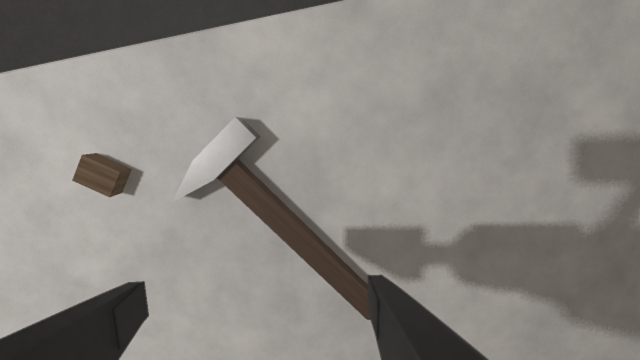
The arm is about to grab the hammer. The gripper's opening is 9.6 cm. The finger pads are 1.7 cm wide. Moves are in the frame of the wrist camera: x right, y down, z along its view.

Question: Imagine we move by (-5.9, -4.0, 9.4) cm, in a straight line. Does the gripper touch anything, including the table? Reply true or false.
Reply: false
